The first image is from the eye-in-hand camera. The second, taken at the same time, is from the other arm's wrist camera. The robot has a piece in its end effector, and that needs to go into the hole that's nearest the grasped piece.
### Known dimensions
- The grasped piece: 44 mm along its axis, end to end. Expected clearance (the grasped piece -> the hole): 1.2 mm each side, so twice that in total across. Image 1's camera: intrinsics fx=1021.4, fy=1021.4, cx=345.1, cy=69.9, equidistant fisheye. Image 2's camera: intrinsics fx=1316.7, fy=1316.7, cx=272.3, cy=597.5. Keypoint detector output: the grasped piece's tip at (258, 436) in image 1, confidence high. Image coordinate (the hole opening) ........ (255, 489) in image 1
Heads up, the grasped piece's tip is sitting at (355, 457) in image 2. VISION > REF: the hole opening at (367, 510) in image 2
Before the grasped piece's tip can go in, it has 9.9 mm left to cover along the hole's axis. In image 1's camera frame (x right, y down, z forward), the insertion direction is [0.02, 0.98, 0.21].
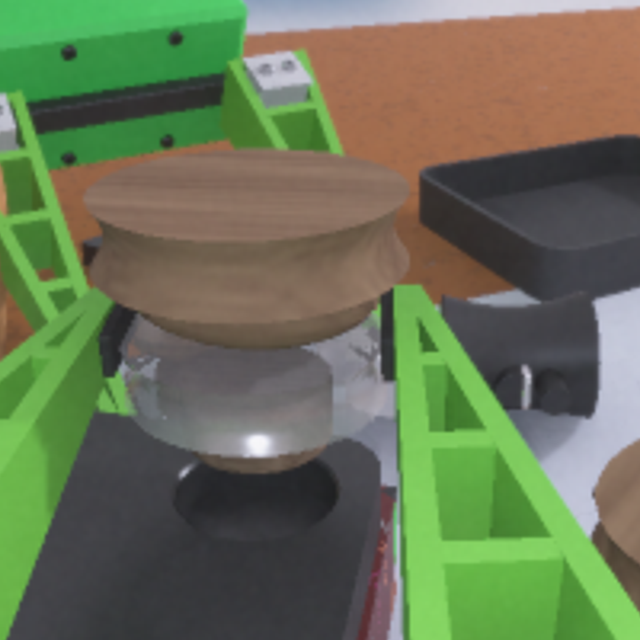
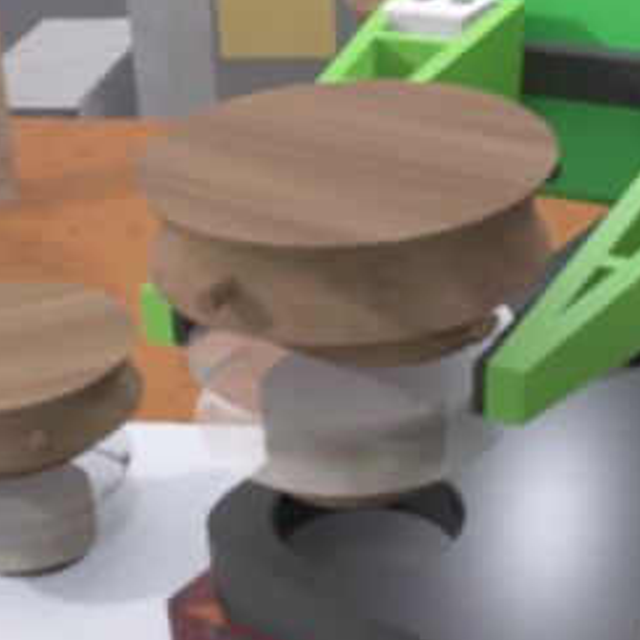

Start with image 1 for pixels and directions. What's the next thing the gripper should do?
Tilt the piece's top 2° to the near side, pivoting on its tip. Shift the piece 0.0010 m left and 0.0017 m to the near side. Then push it straight in.

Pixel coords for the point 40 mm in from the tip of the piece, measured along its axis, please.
(247, 212)

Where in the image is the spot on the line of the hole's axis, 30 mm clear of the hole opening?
(245, 336)

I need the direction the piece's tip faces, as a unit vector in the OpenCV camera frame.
[0.01, 0.99, 0.17]

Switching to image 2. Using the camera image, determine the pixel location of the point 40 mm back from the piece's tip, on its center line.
(344, 184)

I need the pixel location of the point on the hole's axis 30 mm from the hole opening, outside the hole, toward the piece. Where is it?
(365, 323)

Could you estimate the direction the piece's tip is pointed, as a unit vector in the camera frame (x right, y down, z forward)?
[0.08, 0.76, 0.64]

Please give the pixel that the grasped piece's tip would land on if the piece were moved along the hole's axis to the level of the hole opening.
(356, 516)

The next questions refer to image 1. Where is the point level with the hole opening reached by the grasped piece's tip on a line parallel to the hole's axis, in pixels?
(261, 483)

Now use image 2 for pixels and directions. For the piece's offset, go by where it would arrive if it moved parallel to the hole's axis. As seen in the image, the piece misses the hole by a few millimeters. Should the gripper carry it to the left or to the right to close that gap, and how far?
To the right, 1.6 mm

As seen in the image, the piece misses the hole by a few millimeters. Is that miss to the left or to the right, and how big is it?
To the left, 1.6 mm
